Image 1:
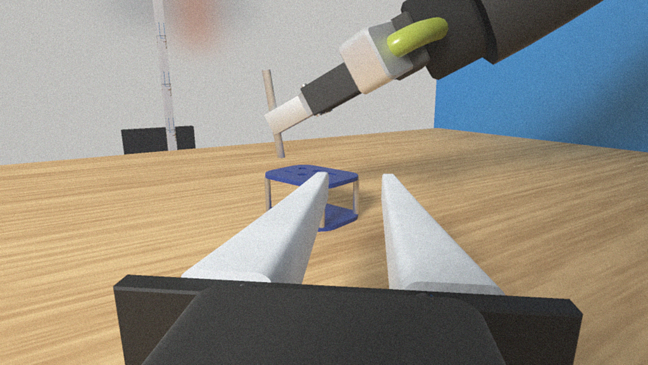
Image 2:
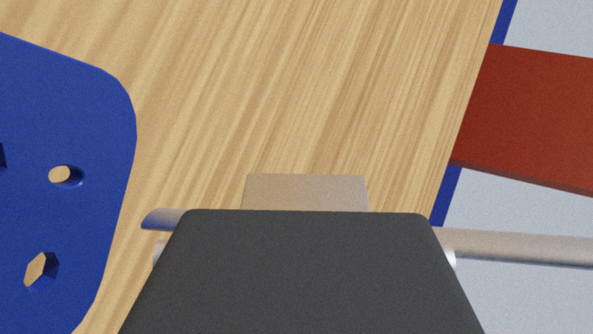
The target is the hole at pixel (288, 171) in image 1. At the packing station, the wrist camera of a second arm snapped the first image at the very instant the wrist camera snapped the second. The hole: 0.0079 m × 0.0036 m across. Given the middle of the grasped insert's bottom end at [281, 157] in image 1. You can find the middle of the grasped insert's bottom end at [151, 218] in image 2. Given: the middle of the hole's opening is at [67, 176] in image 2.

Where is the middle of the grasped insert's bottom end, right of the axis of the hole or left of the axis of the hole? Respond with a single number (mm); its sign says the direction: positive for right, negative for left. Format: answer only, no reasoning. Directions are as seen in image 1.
-5.5
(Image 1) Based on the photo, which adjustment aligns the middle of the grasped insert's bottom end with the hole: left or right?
Right
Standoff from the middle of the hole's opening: 9.8 mm
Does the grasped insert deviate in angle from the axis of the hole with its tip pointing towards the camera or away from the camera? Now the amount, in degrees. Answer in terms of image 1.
Away, 9.0 degrees
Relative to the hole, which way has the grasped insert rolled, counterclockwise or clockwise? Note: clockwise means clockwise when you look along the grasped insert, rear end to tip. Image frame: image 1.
Counterclockwise
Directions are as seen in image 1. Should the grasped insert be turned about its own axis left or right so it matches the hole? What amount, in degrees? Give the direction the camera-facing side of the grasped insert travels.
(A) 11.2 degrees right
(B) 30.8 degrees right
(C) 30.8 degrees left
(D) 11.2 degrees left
C
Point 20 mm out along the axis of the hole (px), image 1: [287, 147]
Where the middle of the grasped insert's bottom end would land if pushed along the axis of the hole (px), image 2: [111, 204]
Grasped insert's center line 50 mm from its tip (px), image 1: [271, 100]
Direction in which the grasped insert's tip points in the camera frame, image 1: [0.12, 0.91, 0.40]
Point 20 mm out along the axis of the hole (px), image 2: [159, 206]
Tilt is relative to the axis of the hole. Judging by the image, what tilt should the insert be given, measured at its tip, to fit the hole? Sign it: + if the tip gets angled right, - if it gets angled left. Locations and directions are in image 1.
-7.4°
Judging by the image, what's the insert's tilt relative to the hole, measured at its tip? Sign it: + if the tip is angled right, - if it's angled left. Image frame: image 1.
7.4°
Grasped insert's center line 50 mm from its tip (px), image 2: [420, 239]
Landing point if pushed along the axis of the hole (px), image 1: [281, 168]
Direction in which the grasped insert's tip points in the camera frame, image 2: [-0.89, -0.03, 0.45]
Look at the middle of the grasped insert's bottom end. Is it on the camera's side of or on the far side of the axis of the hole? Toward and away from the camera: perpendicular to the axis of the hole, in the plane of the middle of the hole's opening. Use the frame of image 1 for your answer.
Far side
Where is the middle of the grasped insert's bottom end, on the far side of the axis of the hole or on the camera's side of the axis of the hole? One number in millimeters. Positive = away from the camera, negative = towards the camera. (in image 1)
12.2
